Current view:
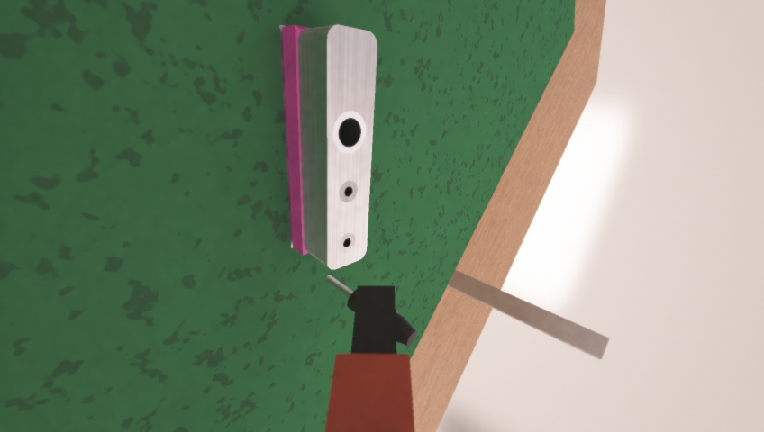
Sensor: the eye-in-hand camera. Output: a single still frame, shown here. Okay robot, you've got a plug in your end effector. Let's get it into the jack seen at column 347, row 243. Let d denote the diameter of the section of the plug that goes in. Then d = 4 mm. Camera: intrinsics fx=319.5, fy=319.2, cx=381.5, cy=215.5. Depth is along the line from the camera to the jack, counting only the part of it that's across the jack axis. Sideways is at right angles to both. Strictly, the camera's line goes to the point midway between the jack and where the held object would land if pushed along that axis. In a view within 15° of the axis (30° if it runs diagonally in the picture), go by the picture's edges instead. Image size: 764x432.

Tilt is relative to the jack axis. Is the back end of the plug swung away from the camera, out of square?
Yes
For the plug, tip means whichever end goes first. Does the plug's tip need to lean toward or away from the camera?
It needs to lean away from the camera.
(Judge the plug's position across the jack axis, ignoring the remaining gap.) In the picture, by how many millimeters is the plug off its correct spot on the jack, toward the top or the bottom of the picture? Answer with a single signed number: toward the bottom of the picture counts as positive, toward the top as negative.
+18.6 mm
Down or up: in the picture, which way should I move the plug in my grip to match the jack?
up
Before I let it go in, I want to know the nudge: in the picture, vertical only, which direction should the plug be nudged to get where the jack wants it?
Up
